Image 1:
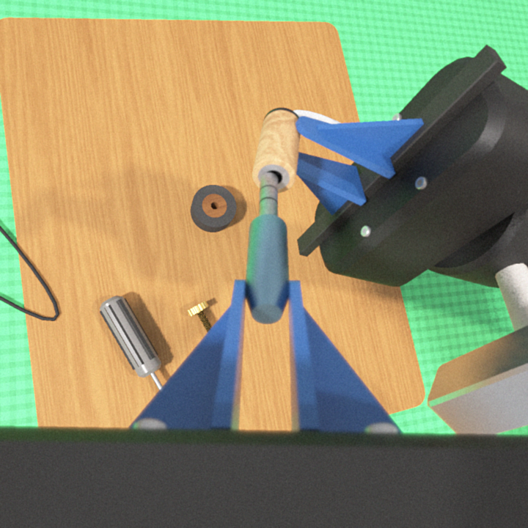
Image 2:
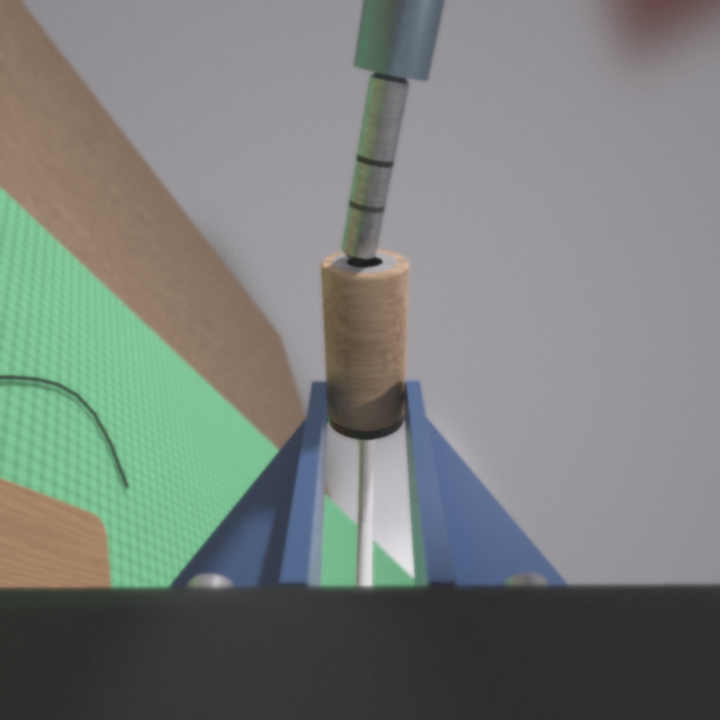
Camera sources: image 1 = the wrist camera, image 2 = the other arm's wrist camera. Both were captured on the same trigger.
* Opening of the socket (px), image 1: [273, 177]
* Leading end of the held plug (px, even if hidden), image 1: [268, 179]
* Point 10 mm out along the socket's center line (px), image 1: [270, 196]
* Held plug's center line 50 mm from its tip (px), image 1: [267, 274]
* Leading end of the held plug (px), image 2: [357, 256]
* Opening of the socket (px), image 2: [364, 261]
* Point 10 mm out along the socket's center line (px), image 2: [364, 205]
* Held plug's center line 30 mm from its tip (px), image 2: [390, 73]
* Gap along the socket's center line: 0.6 mm
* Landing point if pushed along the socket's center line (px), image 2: [357, 259]
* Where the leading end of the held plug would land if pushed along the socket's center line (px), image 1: [268, 178]
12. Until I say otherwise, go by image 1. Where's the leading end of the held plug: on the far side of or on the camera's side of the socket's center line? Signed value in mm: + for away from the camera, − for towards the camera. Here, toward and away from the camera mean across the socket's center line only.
+0.7
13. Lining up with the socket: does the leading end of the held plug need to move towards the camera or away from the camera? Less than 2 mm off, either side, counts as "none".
none
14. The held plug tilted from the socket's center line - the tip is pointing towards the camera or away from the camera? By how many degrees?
Away, 9.6°
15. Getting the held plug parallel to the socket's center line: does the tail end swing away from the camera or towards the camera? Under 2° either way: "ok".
Away
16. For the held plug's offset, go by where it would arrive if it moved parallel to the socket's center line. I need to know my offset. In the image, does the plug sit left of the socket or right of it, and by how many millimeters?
Left of it, 1.7 mm
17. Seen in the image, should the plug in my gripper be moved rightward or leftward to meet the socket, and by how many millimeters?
Rightward, 1.7 mm
